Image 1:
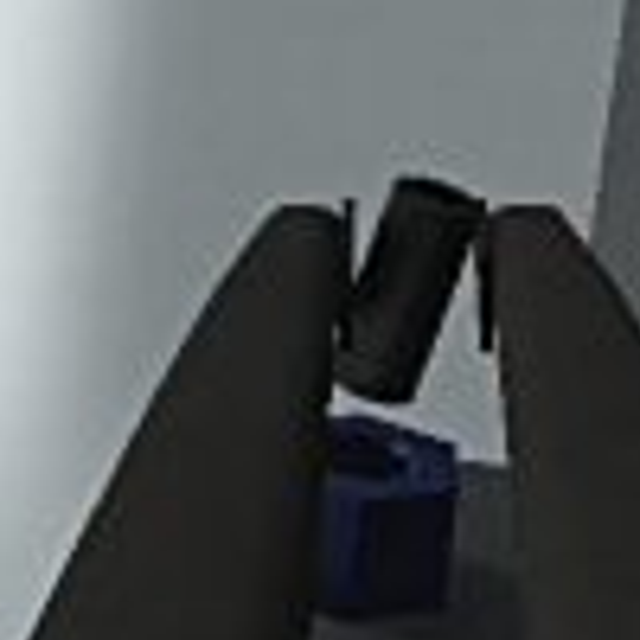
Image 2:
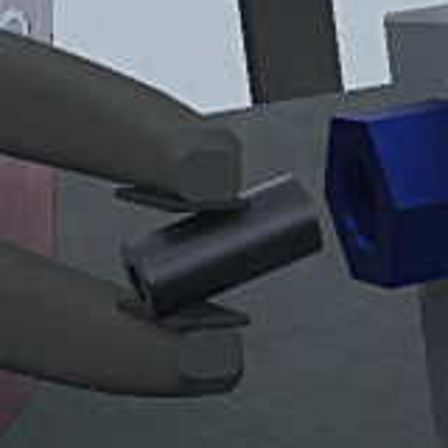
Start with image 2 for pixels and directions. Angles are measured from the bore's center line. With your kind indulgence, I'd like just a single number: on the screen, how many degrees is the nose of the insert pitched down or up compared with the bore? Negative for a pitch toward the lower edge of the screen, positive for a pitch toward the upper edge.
+11.6°

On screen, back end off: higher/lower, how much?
Lower, 11.6°

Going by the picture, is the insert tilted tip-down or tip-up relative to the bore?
tip-up

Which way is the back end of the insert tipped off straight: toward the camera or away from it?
The back end is tipped away from the camera.
